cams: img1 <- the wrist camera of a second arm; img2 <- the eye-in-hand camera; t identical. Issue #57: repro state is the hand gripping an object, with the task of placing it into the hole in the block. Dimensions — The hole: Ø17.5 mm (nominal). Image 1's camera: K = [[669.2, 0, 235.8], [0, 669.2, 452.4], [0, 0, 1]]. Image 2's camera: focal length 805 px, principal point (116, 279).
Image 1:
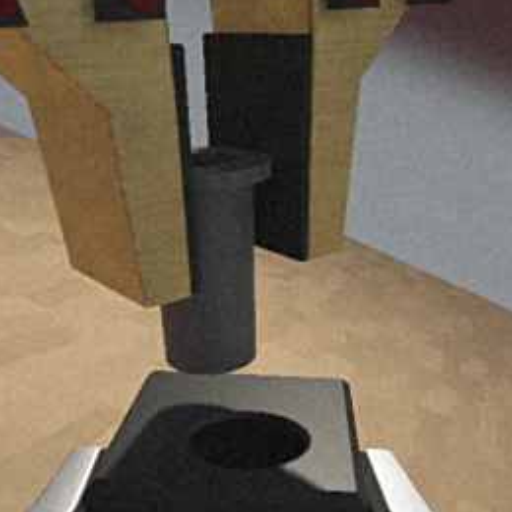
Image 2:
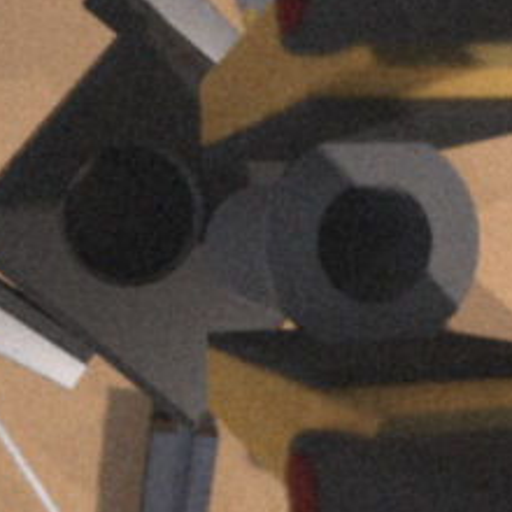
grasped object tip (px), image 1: (210, 354)
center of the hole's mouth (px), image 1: (247, 437)
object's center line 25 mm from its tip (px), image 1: (200, 193)
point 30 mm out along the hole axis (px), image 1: (251, 228)
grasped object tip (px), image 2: (262, 245)
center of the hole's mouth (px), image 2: (131, 213)
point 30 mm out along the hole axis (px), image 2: (204, 229)
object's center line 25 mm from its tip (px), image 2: (353, 243)
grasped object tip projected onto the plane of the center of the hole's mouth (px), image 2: (240, 240)
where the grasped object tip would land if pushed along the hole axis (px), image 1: (211, 398)
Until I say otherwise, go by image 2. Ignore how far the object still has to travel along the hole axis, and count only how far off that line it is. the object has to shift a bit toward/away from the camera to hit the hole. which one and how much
toward, 15 mm
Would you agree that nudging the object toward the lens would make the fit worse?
No
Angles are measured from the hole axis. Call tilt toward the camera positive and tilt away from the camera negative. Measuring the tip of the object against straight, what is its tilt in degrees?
-4°
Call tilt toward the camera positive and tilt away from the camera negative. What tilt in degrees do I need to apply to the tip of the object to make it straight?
+4°
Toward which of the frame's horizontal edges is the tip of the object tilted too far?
Toward the bottom edge
